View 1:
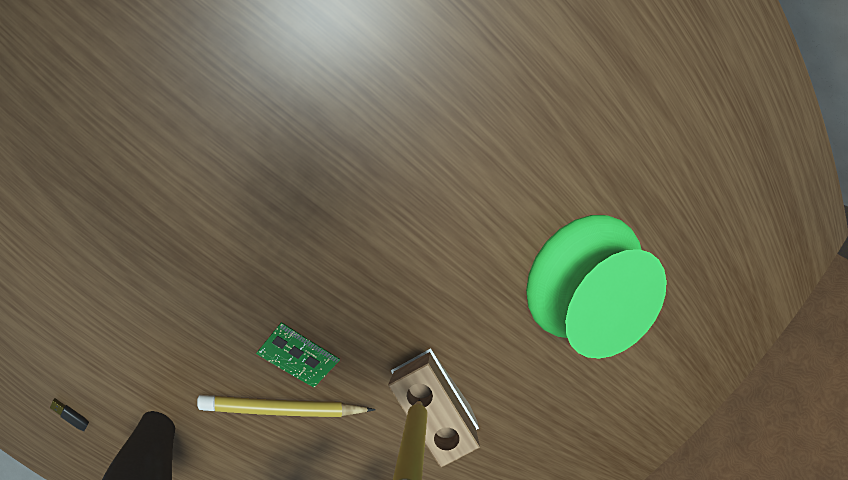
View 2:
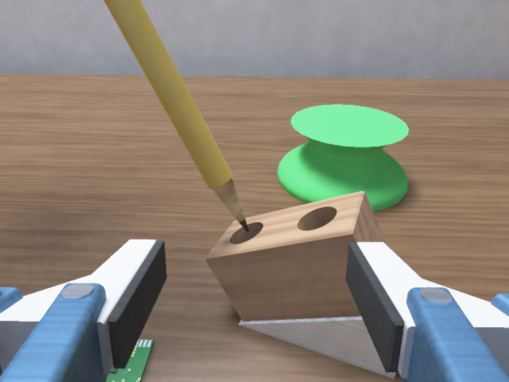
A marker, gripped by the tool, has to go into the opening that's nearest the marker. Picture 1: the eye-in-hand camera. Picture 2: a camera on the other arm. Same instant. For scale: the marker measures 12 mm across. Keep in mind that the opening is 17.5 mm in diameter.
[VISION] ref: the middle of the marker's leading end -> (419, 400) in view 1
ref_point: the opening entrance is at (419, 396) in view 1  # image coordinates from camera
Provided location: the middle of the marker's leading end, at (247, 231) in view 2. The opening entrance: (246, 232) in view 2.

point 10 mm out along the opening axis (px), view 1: (419, 400)
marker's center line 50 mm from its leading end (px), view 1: (415, 426)
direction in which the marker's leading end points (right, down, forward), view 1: [0.01, 0.03, 1.00]
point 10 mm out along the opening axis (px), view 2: (236, 215)
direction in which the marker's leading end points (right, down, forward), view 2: [0.44, 0.85, 0.31]
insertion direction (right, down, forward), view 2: [0.44, 0.85, 0.31]
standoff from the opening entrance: 1.3 mm
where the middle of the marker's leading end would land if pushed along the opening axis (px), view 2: (249, 233)
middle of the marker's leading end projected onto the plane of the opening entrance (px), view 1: (419, 399)

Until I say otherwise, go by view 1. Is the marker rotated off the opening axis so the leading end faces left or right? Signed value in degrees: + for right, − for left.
0

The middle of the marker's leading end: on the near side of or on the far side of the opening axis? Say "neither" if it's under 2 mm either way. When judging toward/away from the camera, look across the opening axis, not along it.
far side
